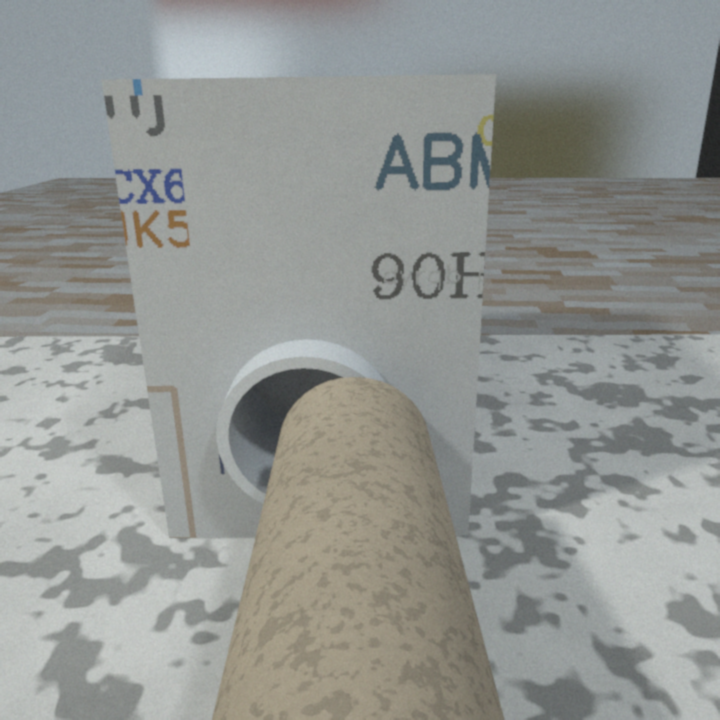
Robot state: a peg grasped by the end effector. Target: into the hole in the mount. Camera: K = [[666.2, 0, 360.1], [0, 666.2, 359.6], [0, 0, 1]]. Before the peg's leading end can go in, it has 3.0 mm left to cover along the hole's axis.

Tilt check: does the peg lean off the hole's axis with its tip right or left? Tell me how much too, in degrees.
left, 1 degree

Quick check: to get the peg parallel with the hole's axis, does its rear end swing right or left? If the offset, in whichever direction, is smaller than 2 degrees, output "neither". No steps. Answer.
neither

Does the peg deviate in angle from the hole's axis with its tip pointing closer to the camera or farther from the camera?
farther
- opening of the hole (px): (306, 440)
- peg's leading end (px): (354, 447)
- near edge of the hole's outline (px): (311, 368)
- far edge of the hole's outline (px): (301, 505)
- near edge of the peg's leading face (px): (361, 377)
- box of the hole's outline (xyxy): [228, 368, 384, 505]
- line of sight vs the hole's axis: 30 degrees
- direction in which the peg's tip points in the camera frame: [-0.01, -0.31, 0.95]
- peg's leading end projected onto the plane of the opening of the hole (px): (354, 440)
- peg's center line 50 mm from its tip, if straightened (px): (350, 639)
